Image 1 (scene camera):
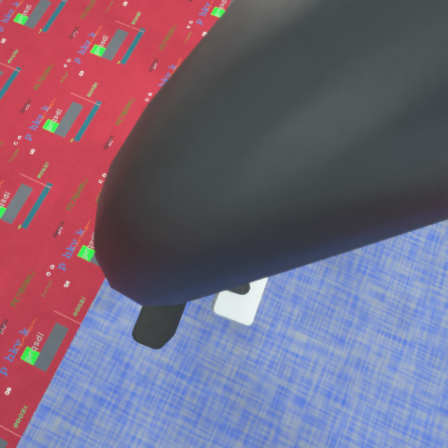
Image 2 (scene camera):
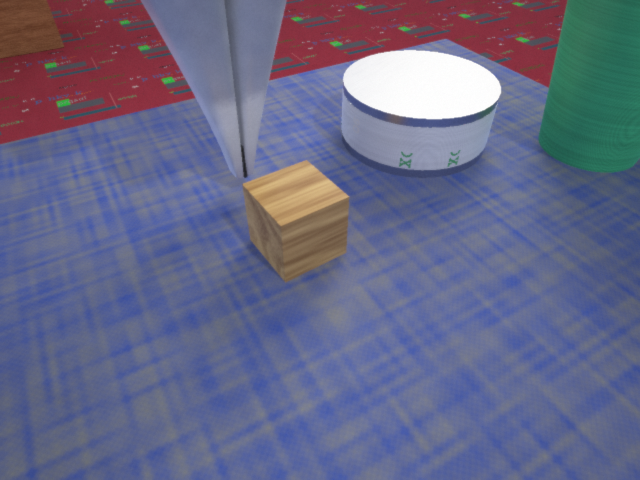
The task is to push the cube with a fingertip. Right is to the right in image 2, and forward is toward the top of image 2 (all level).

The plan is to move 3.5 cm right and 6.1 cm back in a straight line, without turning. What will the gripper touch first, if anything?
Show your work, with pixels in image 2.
Path of the gripper's tip: (242, 173) to (309, 260)
Height above the table: 1.0 cm to 1.0 cm
After 2.9 cm, a finger hits the cube at (257, 178).
Answer: The cube
